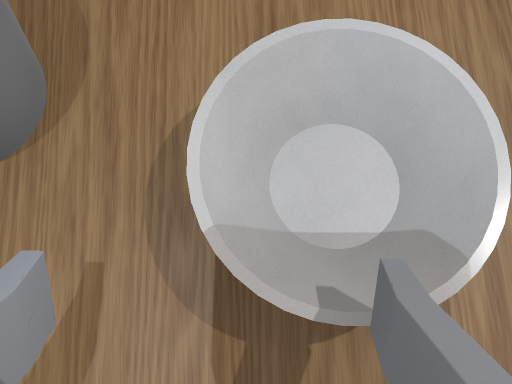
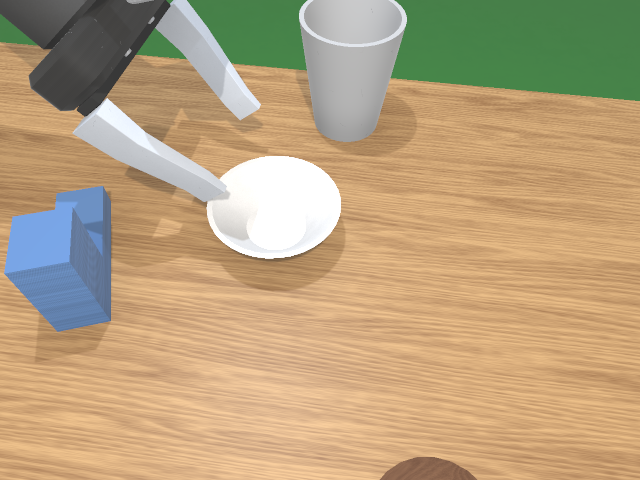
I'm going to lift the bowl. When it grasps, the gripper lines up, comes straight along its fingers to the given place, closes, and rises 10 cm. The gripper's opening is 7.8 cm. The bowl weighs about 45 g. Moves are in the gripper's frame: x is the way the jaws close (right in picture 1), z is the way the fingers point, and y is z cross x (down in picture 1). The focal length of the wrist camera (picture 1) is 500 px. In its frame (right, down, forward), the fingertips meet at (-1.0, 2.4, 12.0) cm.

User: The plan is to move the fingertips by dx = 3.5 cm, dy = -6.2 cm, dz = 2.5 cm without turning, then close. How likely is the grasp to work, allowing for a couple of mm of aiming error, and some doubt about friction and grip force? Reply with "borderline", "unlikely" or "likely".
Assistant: unlikely

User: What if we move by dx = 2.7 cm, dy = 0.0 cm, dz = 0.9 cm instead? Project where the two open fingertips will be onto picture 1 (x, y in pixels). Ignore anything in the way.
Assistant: (168, 270) and (472, 277)

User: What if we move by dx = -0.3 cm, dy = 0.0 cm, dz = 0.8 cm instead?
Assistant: (51, 270) and (356, 277)

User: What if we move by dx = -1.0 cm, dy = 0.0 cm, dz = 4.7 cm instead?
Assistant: (74, 204) and (313, 209)
